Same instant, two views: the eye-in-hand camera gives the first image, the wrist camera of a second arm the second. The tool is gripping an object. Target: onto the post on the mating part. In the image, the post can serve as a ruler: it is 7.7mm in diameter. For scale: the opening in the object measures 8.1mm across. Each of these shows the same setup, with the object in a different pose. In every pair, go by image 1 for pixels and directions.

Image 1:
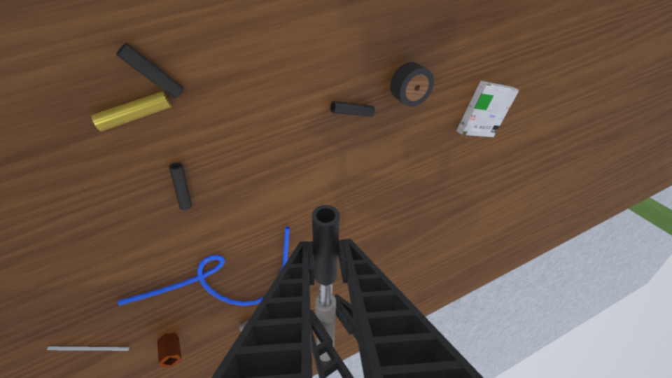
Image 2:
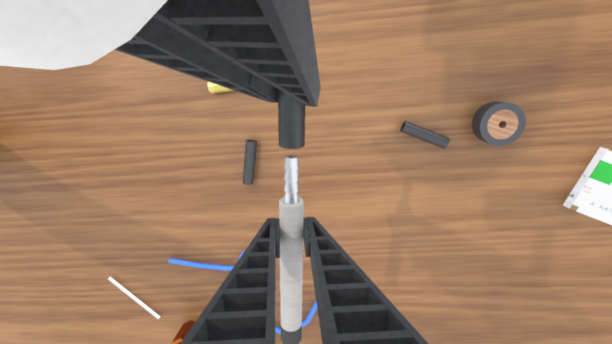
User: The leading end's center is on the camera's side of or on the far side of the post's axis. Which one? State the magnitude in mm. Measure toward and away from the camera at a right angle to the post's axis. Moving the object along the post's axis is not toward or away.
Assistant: 0 mm
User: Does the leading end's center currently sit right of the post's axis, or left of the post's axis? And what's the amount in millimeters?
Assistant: 0 mm
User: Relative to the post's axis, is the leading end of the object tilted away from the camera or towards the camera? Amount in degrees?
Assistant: 0 degrees
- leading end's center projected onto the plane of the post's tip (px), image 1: (325, 280)
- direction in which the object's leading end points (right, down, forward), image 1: [-0.02, 0.70, 0.71]

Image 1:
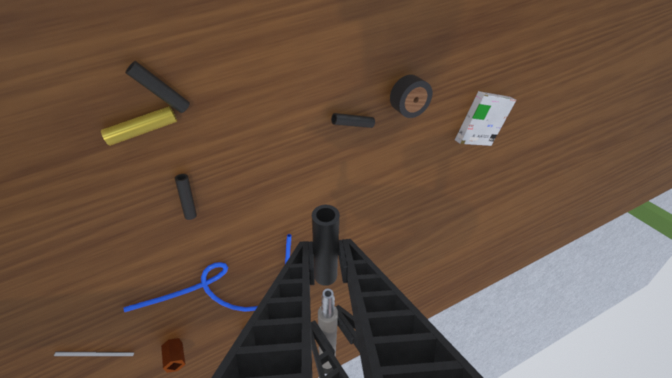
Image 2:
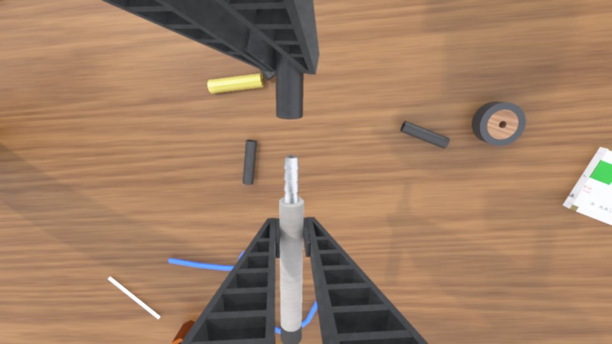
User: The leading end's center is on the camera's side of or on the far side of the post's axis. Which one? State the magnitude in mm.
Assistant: 0 mm
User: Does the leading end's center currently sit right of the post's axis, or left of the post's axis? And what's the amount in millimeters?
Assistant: 1 mm left
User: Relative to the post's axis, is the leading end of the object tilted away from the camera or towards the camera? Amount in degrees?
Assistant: 0 degrees
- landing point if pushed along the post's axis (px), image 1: (325, 293)
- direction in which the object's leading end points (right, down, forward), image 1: [-0.02, 0.71, 0.71]
